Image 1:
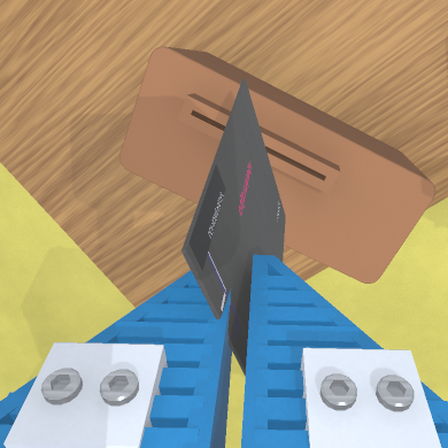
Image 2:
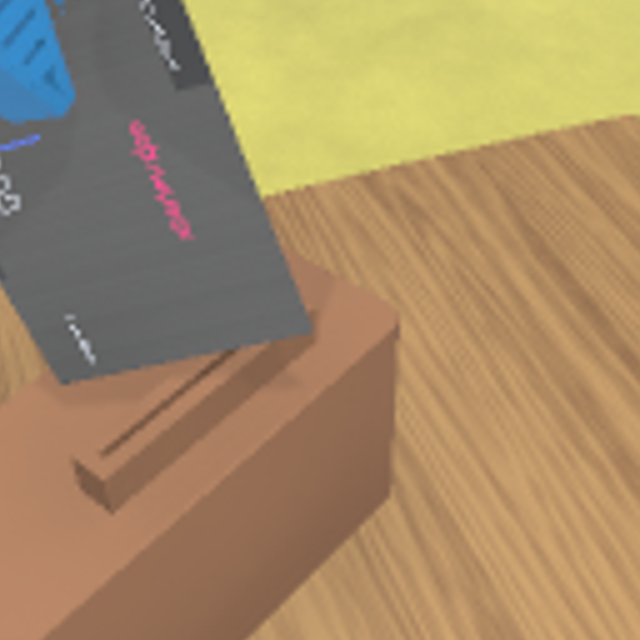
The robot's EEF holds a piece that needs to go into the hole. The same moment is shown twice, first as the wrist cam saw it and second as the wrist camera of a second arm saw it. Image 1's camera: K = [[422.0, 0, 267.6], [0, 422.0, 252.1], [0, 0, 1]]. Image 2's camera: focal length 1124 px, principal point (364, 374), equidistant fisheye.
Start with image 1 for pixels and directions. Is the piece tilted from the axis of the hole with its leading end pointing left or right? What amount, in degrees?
2° left

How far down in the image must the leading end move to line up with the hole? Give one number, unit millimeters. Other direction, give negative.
-1.6

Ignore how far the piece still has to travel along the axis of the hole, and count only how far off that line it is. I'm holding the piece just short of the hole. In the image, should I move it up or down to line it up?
up

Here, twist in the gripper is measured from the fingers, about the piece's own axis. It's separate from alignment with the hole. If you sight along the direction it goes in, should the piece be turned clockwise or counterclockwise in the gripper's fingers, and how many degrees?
Clockwise, 17 degrees

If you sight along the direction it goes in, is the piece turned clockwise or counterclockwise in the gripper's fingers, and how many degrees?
Counterclockwise, 17 degrees

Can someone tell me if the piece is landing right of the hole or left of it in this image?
It's landing right of it.

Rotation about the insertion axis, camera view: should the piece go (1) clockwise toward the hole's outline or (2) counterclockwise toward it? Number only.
2

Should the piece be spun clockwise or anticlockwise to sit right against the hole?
anticlockwise

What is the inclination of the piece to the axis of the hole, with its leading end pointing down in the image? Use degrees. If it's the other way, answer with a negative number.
-16

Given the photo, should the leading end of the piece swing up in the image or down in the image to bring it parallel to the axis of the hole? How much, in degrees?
16° down

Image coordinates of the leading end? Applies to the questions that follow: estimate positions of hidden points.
(266, 154)

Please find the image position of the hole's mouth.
(259, 146)

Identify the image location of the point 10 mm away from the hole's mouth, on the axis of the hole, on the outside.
(256, 150)

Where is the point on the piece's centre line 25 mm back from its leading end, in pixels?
(260, 191)

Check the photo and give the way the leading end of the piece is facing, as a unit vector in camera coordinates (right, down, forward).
[0.07, -0.64, 0.77]

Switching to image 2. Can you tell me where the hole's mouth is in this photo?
(199, 376)

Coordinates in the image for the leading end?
(182, 359)

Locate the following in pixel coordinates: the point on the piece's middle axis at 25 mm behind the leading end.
(134, 263)

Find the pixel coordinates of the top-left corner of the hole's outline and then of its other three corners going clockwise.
(99, 452), (284, 305), (290, 308), (106, 457)

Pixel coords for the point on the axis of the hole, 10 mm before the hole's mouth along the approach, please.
(195, 341)

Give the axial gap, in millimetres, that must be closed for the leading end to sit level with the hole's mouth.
8.1 mm

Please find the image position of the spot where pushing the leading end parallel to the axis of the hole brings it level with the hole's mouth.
(186, 387)

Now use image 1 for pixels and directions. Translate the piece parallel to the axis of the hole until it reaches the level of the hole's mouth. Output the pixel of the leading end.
(268, 150)
